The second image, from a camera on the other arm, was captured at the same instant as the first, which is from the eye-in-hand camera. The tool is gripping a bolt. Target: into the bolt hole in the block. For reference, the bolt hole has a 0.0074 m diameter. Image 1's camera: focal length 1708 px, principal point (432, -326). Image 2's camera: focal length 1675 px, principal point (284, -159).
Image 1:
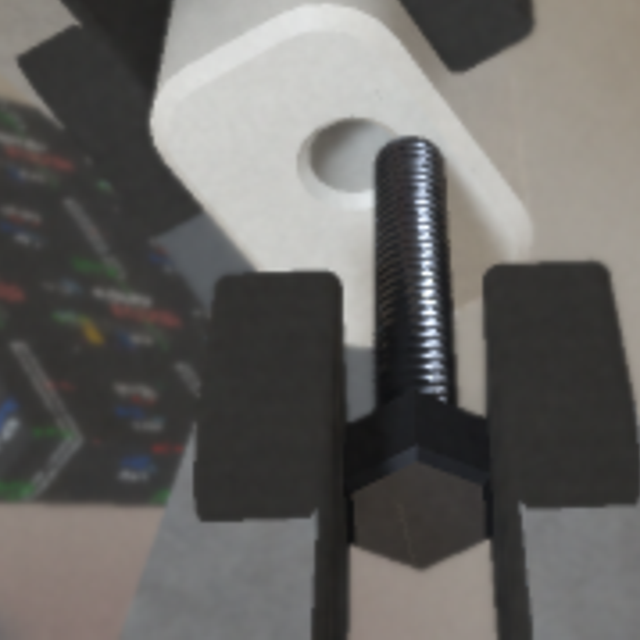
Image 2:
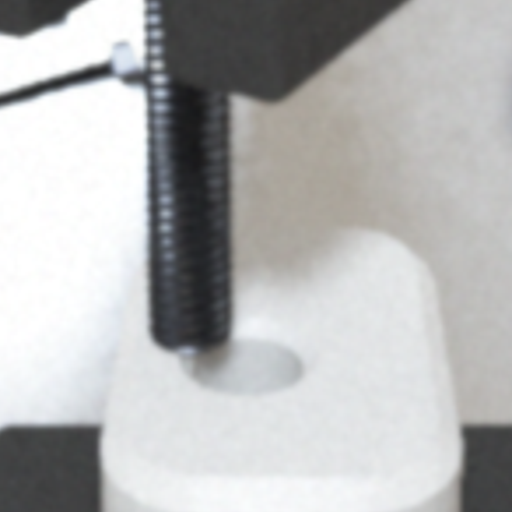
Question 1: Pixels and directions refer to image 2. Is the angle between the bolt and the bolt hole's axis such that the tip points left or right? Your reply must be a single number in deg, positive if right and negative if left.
0.0

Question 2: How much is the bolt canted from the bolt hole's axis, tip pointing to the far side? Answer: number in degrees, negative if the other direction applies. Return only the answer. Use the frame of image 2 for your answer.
0.0

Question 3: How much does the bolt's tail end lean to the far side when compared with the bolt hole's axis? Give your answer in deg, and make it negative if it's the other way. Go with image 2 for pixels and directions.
0.0

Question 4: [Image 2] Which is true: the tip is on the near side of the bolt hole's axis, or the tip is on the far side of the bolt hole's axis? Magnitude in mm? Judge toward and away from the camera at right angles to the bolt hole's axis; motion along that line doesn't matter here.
far side, 2.5 mm

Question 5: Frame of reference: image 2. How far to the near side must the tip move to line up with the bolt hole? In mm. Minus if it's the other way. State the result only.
2.5

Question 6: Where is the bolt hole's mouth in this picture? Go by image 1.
(353, 164)

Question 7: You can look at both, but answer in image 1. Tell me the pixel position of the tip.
(409, 163)

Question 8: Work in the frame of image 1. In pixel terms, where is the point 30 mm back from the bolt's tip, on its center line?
(417, 458)

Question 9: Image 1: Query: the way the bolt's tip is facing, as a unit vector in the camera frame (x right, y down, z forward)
[-0.03, -0.38, 0.92]

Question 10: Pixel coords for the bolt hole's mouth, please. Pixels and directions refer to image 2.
(248, 355)

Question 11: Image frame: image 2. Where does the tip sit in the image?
(190, 333)

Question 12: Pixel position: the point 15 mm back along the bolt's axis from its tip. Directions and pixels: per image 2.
(187, 128)

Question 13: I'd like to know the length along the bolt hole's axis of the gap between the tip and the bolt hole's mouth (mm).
0.1 mm

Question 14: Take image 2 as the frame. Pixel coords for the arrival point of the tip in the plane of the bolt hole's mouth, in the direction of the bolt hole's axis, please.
(190, 335)

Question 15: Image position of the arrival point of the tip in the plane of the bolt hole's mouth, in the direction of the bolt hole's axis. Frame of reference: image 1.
(409, 162)

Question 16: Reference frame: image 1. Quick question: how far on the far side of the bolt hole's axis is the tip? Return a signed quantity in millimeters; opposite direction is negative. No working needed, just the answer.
-0.1
